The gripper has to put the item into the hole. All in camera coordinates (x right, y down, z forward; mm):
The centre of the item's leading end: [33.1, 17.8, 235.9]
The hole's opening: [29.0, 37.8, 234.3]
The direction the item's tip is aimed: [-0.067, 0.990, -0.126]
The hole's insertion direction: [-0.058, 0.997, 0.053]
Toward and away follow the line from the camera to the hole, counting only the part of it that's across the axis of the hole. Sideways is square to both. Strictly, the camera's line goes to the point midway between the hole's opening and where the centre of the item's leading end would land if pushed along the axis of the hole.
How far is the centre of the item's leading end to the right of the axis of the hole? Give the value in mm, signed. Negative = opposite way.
3
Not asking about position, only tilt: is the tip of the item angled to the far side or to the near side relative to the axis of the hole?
near side
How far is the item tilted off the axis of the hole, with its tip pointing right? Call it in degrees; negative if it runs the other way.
0.9
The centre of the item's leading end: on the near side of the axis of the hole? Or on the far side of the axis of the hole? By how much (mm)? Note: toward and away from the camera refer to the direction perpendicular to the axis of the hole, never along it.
3 mm to the far side
